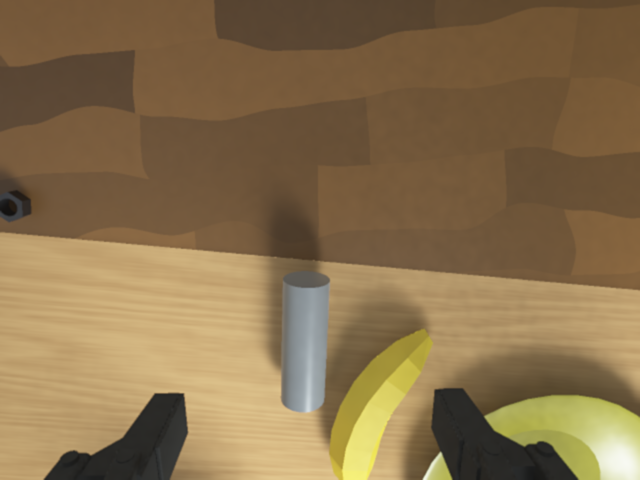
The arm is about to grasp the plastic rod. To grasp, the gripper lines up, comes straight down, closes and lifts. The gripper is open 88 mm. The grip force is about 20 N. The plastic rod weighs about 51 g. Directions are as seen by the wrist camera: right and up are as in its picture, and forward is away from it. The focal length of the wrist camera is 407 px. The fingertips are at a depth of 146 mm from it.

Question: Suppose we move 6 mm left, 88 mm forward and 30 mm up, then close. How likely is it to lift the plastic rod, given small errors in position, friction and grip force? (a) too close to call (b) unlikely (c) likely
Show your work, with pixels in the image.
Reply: Open fingertips: [227, 294] and [380, 292]
Their height above the table: 33 mm
Way in: clear.
Between the pads: nothing. They close 3 mm short of it.
Answer: b
